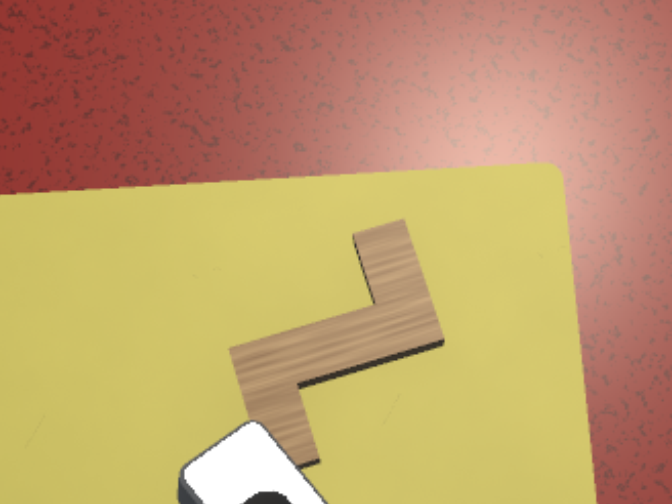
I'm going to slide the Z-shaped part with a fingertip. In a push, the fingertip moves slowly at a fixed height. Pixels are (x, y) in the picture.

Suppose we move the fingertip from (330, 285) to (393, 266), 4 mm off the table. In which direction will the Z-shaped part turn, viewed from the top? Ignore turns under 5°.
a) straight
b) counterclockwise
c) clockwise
c
